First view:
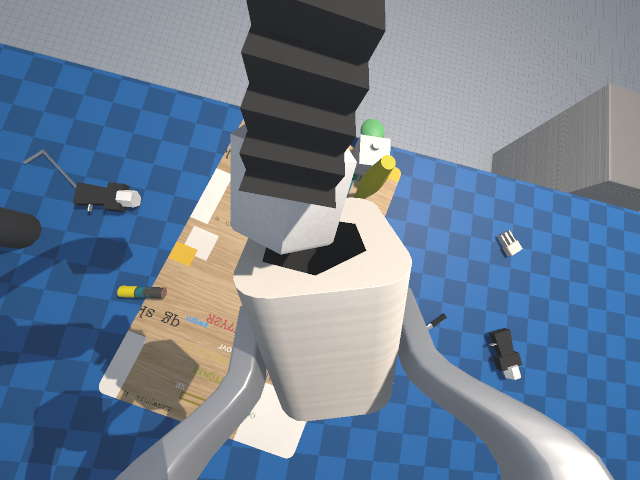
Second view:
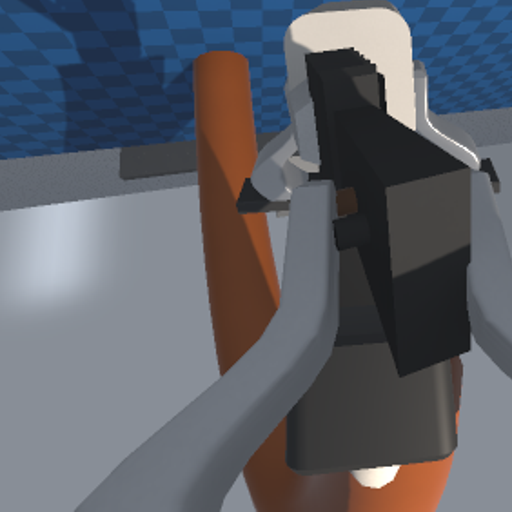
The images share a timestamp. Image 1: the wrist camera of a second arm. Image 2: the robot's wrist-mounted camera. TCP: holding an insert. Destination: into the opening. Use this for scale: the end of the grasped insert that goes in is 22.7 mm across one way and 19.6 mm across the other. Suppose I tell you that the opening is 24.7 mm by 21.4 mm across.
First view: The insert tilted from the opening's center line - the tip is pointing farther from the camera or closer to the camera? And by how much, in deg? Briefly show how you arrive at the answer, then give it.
If it were straight, the insert would be seen about 64° from end-on
It's seen about 60° from end-on
Its tail end leans 64 - 60 = 4° closer to the camera, so its tip points farther from the camera
So: 4° farther
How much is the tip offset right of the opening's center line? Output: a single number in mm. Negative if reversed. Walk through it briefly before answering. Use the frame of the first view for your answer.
Tip at (285, 224), opening at (313, 240)
Gap along the axis ≈ 4.8 mm
Pushed straight in, it lands at (289, 243)
Its miss has a component of 24.7 px left
Scale that way ≈ 4.44 px/mm
Offset = 24.7 / 4.44 = 5.6 mm
So: -5.6
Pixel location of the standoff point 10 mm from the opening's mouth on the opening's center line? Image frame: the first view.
(308, 198)
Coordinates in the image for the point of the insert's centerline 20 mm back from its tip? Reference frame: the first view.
(300, 122)
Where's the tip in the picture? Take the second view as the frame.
(326, 106)
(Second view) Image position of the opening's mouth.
(347, 99)
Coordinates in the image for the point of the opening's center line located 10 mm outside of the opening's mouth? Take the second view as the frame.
(345, 110)
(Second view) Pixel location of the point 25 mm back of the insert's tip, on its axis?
(348, 142)
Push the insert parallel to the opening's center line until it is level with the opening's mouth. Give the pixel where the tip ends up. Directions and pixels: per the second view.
(328, 100)
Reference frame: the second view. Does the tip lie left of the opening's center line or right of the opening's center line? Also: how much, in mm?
5.2 mm left
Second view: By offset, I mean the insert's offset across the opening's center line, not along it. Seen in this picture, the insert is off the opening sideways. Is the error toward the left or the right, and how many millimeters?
Toward the left, 5.2 mm
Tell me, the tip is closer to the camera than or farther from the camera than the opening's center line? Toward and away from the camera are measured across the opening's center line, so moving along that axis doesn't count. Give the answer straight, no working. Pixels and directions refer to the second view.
Farther
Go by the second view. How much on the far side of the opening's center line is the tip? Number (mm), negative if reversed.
2.0
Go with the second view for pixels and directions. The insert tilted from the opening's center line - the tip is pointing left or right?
Left
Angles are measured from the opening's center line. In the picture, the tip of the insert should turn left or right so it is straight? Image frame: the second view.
right
